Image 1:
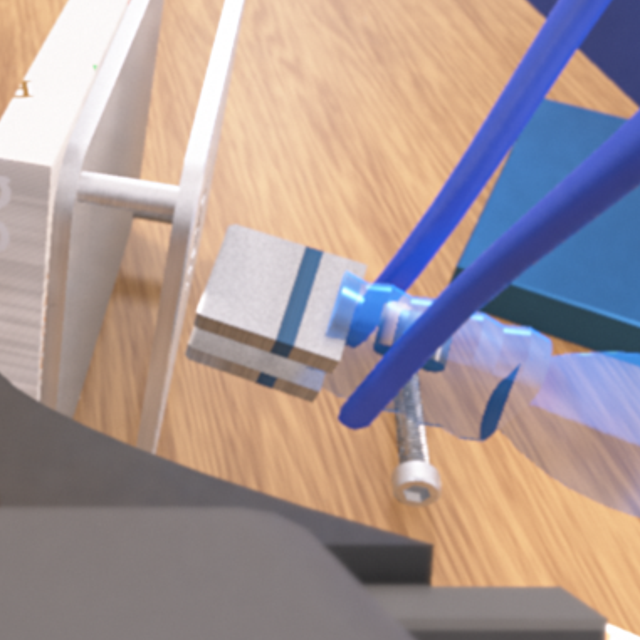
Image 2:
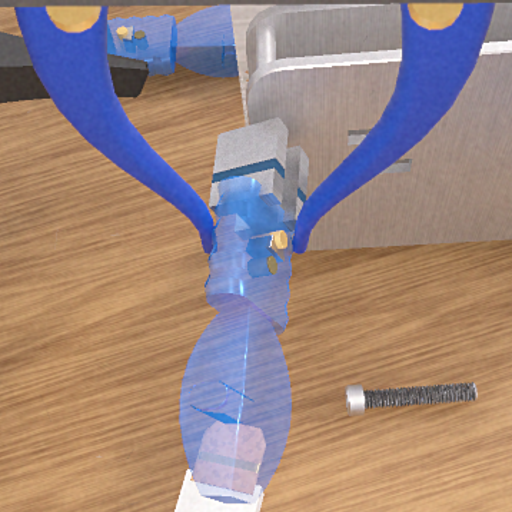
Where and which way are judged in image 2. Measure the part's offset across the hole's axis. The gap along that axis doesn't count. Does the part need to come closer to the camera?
No.
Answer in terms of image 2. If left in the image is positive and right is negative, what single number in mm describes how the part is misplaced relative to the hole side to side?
+30.3 mm
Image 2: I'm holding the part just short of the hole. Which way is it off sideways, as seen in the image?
Left.
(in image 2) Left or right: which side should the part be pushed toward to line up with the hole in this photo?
right
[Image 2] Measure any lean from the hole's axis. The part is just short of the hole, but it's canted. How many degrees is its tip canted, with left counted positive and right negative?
-6°
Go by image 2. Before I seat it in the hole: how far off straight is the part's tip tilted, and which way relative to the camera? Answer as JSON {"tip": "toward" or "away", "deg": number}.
{"tip": "toward", "deg": 5}
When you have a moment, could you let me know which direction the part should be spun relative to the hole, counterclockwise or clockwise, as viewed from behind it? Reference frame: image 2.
Clockwise
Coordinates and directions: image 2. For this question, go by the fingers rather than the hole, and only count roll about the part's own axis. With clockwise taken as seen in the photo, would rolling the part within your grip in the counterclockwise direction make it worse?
Yes
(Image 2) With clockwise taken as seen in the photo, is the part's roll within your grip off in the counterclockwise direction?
Yes
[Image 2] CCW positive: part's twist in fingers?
+28°
